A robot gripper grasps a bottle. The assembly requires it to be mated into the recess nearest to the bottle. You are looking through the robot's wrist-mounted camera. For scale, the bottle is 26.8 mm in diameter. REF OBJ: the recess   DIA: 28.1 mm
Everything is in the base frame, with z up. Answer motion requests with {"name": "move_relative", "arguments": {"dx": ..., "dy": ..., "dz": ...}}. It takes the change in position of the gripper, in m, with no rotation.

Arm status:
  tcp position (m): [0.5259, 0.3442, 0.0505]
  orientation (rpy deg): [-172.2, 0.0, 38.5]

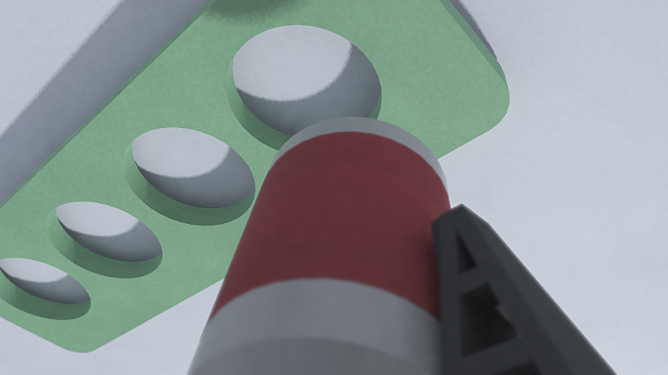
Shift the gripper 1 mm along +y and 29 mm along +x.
{"name": "move_relative", "arguments": {"dx": 0.0290, "dy": 0.0010, "dz": 0.0000}}

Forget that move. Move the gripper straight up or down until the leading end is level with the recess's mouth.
{"name": "move_relative", "arguments": {"dx": 0.0000, "dy": 0.0000, "dz": -0.0230}}
